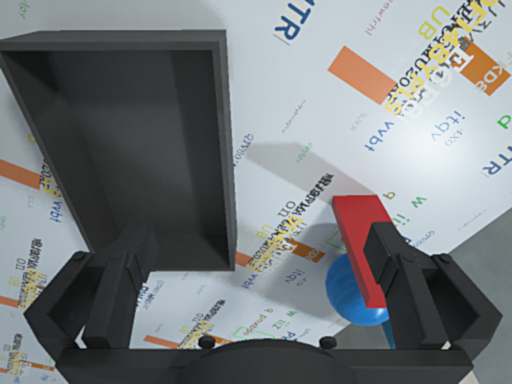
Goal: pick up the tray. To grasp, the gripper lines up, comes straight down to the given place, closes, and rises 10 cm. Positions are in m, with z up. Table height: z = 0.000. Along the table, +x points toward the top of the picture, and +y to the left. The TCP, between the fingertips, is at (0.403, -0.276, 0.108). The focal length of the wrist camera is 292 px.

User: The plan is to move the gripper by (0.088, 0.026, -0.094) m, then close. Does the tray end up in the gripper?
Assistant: No.

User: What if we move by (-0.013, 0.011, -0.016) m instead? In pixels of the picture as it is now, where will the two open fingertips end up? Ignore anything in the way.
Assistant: (147, 232) and (333, 233)

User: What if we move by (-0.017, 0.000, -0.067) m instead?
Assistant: (186, 186) and (332, 187)
